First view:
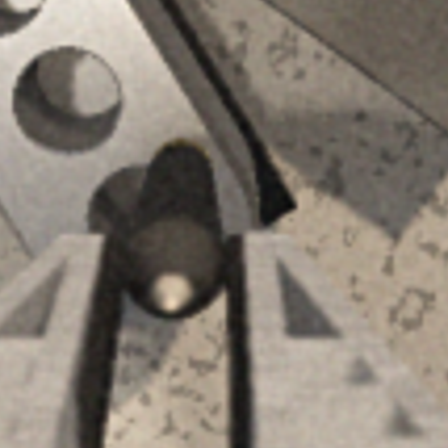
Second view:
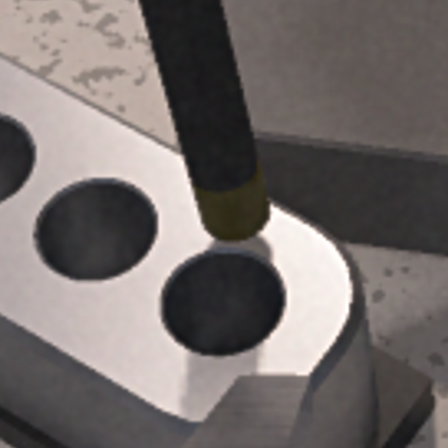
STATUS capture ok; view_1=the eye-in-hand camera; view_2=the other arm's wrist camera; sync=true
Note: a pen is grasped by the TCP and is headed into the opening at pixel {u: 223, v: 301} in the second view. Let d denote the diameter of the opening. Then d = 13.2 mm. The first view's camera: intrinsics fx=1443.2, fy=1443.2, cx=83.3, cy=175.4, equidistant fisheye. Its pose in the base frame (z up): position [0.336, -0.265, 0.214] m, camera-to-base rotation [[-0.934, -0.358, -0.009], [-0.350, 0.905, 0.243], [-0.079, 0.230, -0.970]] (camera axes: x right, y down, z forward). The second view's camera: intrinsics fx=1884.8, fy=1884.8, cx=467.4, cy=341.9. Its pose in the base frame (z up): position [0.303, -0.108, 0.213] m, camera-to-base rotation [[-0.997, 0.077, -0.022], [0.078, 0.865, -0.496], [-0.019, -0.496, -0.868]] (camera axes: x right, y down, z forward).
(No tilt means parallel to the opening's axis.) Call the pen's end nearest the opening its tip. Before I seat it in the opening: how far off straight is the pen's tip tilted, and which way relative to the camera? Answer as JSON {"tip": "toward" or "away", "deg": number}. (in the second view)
{"tip": "toward", "deg": 8}
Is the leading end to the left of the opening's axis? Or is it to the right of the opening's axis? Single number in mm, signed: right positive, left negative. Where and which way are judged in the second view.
3.6
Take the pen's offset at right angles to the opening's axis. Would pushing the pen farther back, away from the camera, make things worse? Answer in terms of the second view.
Yes
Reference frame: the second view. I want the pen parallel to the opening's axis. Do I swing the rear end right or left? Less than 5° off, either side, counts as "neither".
neither
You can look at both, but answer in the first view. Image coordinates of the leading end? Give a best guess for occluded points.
(180, 169)
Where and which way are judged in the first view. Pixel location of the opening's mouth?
(141, 218)
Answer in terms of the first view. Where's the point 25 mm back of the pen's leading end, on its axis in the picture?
(179, 190)
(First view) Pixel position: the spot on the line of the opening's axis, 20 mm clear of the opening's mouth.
(134, 263)
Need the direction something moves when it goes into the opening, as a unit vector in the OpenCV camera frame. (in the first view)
[0.08, -0.23, 0.97]
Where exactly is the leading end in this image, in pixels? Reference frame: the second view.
(237, 220)
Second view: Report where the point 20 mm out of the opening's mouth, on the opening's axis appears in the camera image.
(197, 199)
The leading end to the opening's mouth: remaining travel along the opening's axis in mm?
2.8 mm
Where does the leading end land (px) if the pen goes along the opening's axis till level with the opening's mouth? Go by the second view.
(240, 234)
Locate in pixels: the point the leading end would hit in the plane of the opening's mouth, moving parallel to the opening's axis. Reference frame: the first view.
(181, 164)
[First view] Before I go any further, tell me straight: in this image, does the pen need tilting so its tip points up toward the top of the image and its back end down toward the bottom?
Yes
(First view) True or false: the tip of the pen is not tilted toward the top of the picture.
True
